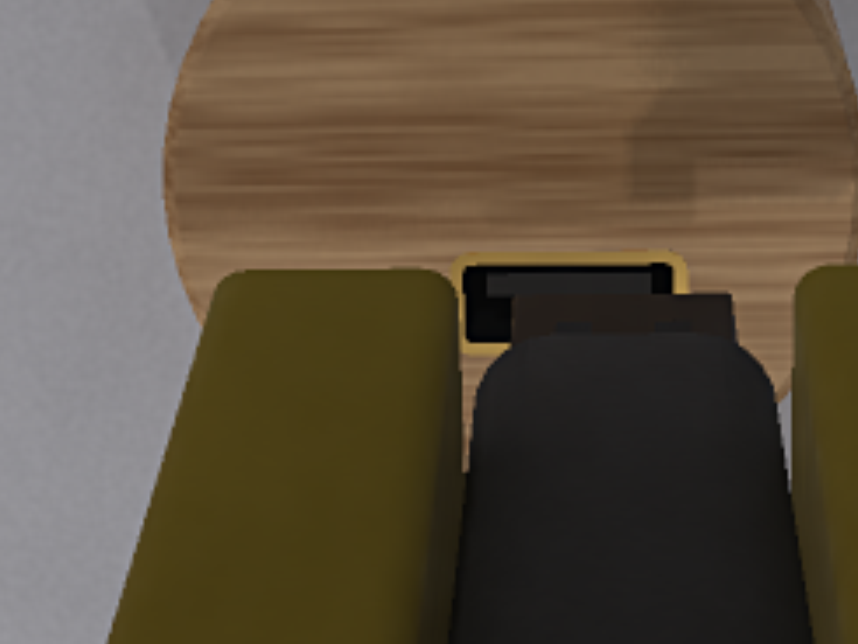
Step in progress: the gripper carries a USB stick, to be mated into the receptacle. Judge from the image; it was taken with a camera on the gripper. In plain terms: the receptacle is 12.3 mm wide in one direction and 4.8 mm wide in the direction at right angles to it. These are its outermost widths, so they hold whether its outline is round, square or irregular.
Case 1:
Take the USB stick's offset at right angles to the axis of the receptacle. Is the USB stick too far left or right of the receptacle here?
right

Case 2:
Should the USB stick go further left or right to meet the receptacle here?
left

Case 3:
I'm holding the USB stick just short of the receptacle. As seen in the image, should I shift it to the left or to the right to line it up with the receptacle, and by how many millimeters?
To the left, 3.1 mm

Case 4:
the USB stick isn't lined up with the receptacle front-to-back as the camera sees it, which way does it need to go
back, away from the camera

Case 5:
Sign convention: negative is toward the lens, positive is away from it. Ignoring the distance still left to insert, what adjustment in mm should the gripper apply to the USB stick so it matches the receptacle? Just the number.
1.8

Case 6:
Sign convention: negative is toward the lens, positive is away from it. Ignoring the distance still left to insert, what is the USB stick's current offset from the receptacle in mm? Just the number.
-1.8
